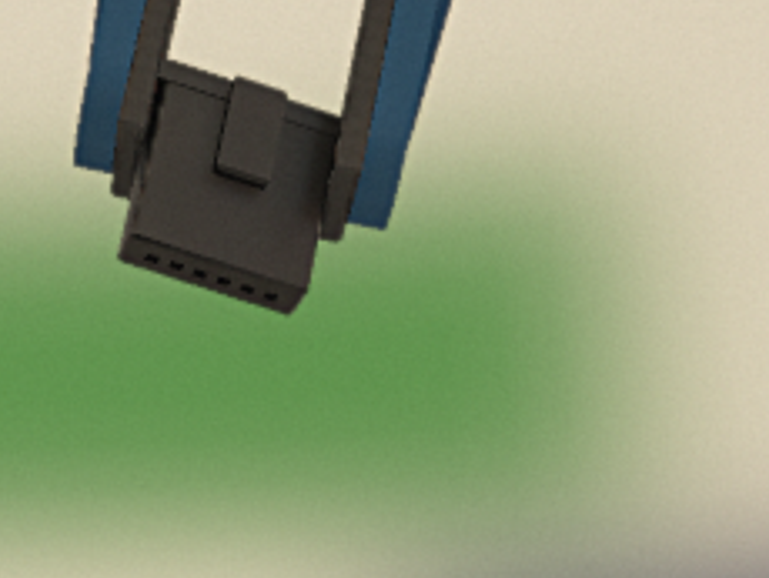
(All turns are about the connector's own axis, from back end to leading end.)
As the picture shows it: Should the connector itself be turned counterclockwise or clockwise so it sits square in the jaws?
Counterclockwise

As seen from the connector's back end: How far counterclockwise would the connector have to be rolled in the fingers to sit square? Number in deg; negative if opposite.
-12

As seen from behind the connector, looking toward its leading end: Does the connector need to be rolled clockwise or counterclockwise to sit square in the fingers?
Clockwise
